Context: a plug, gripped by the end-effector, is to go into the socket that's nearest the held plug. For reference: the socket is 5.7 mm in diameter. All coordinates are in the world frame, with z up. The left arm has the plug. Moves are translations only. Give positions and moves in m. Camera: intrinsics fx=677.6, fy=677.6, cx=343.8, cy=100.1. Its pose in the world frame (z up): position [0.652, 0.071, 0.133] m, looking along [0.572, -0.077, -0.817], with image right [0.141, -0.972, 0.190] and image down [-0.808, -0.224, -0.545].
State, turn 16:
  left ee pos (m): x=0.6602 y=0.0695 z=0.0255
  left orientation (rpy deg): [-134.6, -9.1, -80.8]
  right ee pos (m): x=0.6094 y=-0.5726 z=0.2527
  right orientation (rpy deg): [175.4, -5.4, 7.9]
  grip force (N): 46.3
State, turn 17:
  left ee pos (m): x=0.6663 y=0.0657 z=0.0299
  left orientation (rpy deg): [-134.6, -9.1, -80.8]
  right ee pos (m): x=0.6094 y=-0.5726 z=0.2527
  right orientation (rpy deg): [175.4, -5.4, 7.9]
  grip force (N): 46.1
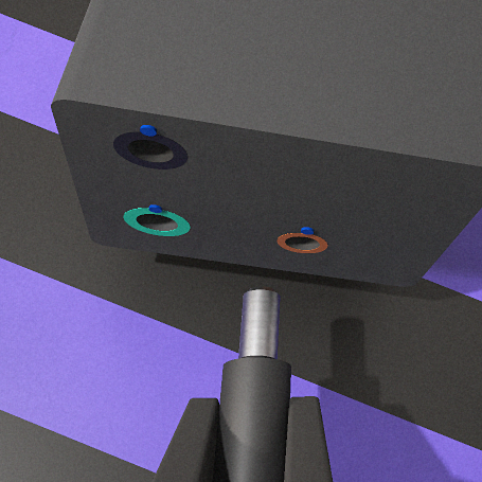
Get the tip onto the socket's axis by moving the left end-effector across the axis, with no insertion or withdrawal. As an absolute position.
x=0.6667 y=0.0602 z=0.0270
